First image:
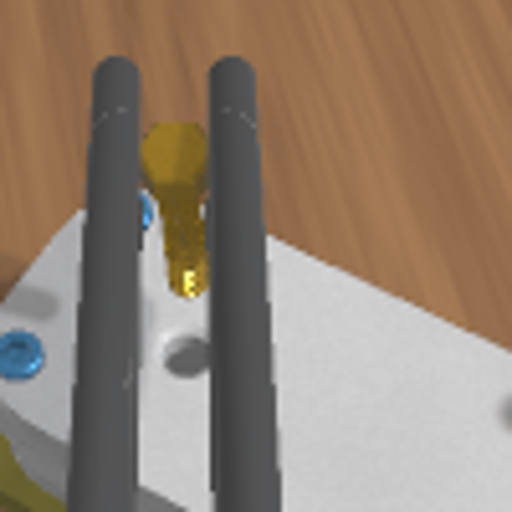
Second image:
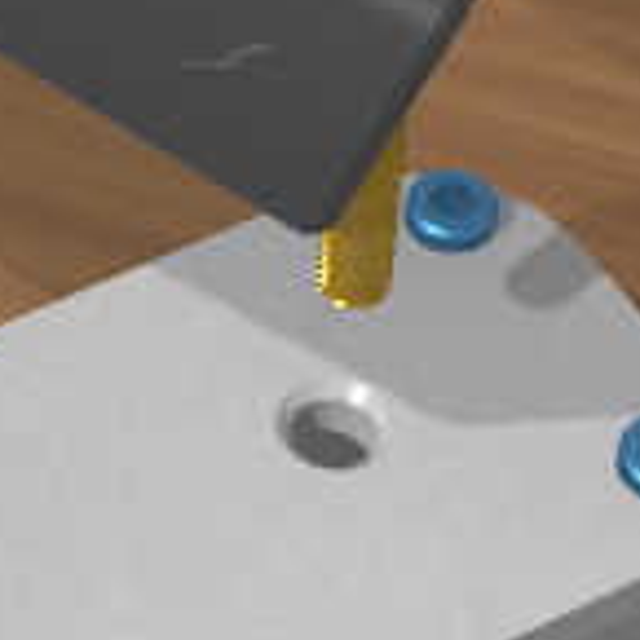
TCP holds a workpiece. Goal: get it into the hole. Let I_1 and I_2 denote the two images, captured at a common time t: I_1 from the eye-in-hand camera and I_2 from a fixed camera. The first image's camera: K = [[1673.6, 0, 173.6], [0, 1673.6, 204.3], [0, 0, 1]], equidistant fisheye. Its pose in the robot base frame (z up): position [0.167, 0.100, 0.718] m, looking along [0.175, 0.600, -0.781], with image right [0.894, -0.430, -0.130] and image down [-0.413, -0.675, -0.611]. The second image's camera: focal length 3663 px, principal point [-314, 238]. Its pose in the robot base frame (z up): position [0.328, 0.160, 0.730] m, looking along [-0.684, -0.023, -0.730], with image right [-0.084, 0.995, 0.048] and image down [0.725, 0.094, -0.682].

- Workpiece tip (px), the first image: [188, 281]
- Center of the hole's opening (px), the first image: [185, 351]
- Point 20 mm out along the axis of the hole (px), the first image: [175, 242]
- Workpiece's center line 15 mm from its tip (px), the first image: [179, 196]
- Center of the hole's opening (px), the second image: [334, 424]
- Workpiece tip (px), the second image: [353, 283]
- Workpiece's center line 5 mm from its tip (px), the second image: [359, 220]
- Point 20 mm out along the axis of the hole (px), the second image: [374, 188]
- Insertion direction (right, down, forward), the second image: [0.03, 0.65, 0.76]
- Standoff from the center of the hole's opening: 13 mm
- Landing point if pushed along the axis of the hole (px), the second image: [328, 435]
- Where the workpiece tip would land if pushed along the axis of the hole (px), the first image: [194, 351]
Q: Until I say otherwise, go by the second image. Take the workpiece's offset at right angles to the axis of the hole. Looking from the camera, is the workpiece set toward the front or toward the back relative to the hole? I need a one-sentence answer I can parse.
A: It is set toward the front.
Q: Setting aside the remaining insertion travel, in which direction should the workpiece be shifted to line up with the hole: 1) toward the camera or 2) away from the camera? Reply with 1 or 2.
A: 2
